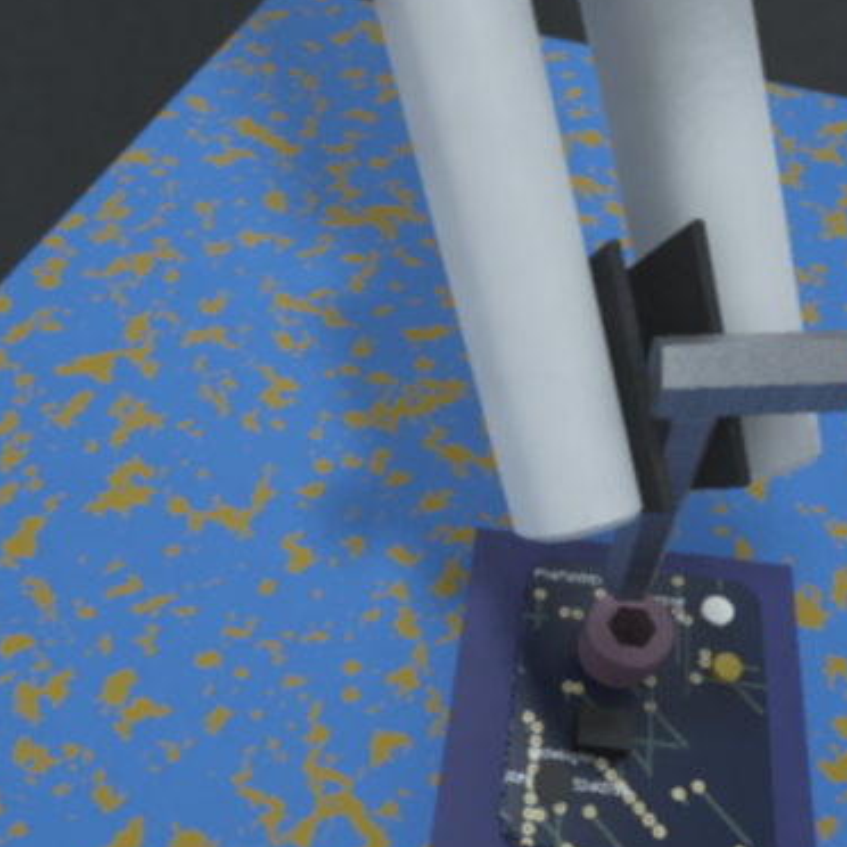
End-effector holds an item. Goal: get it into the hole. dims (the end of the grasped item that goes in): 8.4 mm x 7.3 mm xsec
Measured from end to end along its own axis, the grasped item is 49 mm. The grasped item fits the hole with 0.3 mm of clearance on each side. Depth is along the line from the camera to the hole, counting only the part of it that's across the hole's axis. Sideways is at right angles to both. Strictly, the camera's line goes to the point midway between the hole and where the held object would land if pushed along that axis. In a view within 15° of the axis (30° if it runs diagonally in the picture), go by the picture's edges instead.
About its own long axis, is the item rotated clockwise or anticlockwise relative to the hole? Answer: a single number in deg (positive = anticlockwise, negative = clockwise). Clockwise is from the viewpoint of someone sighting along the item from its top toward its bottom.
7
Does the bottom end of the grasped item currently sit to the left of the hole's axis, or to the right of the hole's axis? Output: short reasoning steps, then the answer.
Bottom at [626, 584], hole at [632, 626]
Gap along the axis ≈ 10.9 mm
Pushed straight in, it lands at [612, 613]
Its miss has a component of 23.5 px to the left
Scale that way ≈ 5.73 px/mm
Offset = 23.5 / 5.73 = 4.1 mm
Answer: left
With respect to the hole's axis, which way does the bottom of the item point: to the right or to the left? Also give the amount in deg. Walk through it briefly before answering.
Bottom at [626, 584]
30 mm back along its center line: [665, 467]
If it were straight, that would be at [684, 469]
The difference has a component of 18.4 px to the left
At about 8.16 px/mm, that's 18.4 / 8.16 = 2.3 mm
Its top leans asin(2.3 / 30) = 4° that way, so its bottom points to the right
Answer: right, 4°
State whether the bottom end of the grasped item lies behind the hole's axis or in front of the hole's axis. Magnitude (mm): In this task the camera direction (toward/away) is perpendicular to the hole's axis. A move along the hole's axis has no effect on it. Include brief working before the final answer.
Bottom at [626, 584], hole at [632, 626]
Gap along the axis ≈ 10.9 mm
Pushed straight in, it lands at [612, 613]
Its miss has a component of 2.8 px away from the viewer
Scale that way ≈ 4.94 px/mm
Offset = 2.8 / 4.94 = 0.6 mm
Answer: behind, 0.6 mm
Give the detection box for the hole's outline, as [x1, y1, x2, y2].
[608, 605, 656, 647]
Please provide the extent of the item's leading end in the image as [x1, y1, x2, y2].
[606, 567, 648, 601]
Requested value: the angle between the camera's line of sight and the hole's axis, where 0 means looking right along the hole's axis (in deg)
29°
